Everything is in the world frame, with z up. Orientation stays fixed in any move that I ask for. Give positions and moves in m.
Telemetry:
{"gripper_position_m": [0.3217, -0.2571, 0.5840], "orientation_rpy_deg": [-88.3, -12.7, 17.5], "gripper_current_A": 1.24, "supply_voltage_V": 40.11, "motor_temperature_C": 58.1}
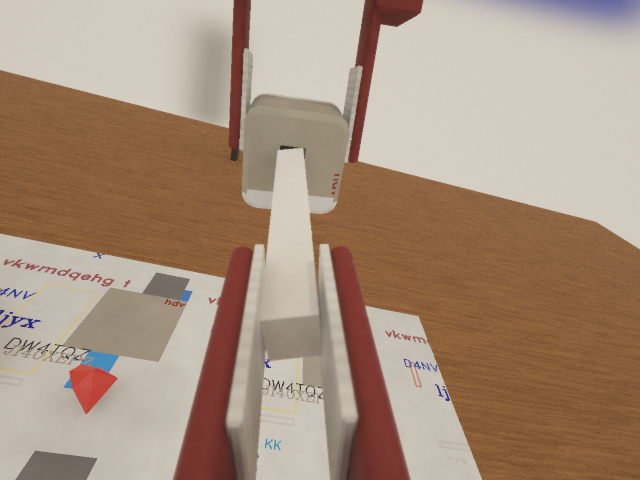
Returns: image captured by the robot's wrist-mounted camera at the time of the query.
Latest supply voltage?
40.11 V
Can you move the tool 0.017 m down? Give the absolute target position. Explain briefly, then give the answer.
Now at [0.3217, -0.2571, 0.5840]
Move by [0.0000, 0.0000, -0.0170]
x: 0.3217 + 0.0000 = 0.3217
y: -0.2571 + 0.0000 = -0.2571
z: 0.5840 - 0.0170 = 0.5670
So: [0.3217, -0.2571, 0.5670]
